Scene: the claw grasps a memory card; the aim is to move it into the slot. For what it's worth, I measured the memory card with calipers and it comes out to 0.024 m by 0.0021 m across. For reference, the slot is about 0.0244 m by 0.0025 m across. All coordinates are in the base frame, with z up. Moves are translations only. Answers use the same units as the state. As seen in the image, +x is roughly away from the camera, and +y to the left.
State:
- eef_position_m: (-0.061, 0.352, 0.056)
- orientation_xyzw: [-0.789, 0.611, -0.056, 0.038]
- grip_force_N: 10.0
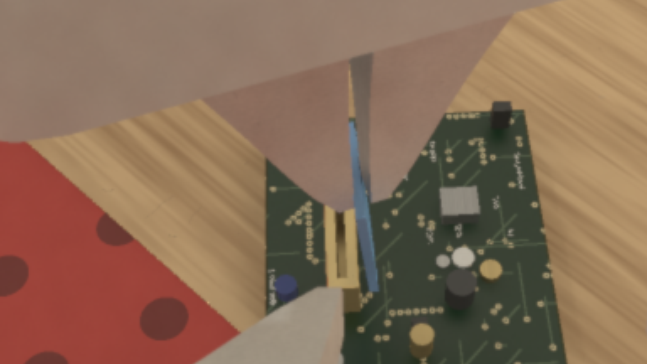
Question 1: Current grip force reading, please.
10.0 N
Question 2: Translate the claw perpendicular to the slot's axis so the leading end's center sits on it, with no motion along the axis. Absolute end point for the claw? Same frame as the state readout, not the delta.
(-0.053, 0.359, 0.056)
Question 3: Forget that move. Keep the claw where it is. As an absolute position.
(-0.061, 0.352, 0.056)
